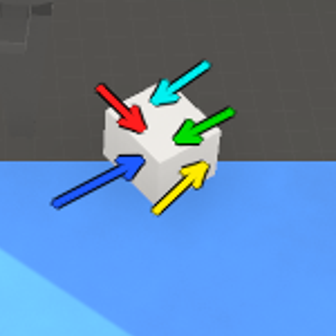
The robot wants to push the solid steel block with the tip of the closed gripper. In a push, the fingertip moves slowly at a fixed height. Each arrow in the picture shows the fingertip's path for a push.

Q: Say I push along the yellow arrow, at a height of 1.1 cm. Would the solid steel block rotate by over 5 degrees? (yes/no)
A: yes
